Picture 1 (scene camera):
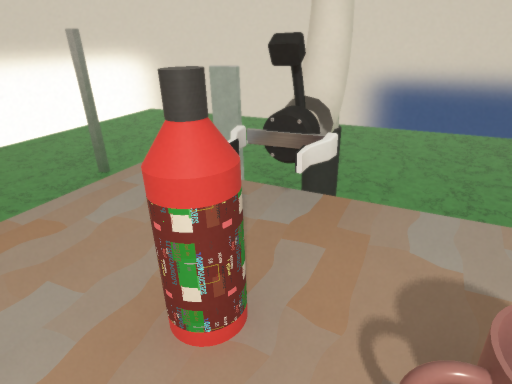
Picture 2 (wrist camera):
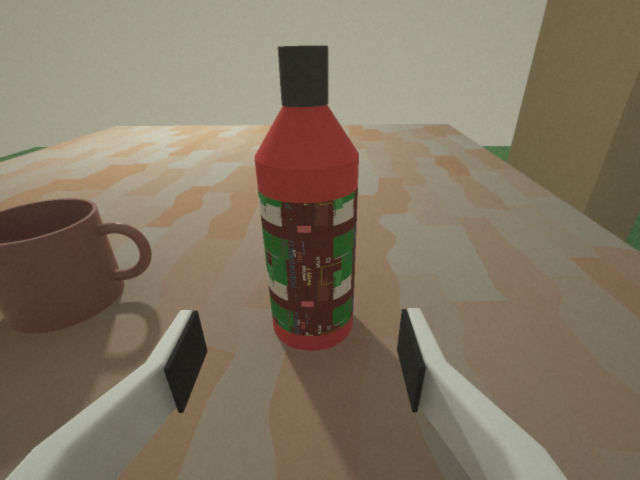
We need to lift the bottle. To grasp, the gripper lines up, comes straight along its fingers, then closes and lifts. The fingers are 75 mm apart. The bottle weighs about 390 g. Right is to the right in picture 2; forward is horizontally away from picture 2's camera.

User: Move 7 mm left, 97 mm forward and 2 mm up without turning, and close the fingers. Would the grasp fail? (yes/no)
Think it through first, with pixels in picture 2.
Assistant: Open fingertips: (238, 219) and (356, 217)
Their height above the table: 104 mm
Way in: clear.
The fingers overlap it by 11 mm from their tips.
They meet a corner or a slope.
That's too steep for friction to hold.
Answer: yes
